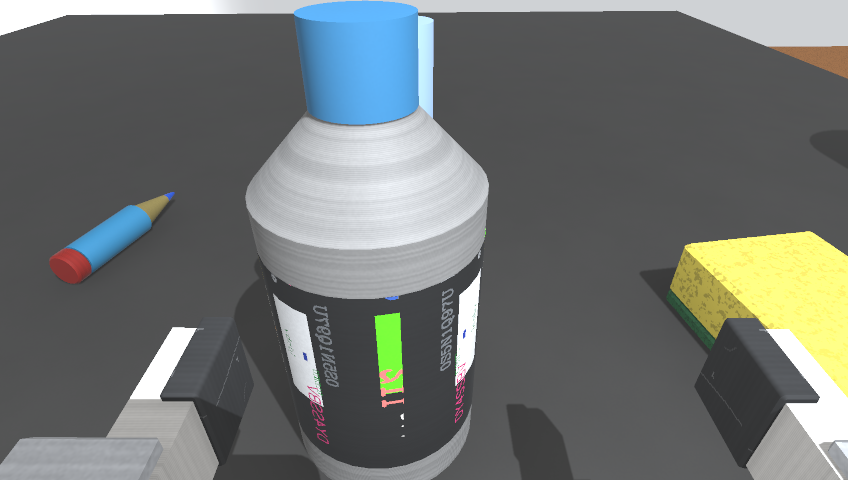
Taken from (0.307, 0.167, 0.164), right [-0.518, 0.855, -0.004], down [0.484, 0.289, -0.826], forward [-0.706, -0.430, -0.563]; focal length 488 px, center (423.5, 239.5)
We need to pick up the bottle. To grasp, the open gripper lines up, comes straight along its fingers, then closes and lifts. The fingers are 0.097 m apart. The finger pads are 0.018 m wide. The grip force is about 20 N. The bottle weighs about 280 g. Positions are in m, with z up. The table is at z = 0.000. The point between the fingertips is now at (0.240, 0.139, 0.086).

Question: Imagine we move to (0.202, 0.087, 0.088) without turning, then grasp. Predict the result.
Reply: It's held firmly, and lifts cleanly.

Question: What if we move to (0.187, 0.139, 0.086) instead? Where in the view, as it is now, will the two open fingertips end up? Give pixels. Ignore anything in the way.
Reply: (389, 232) and (727, 232)
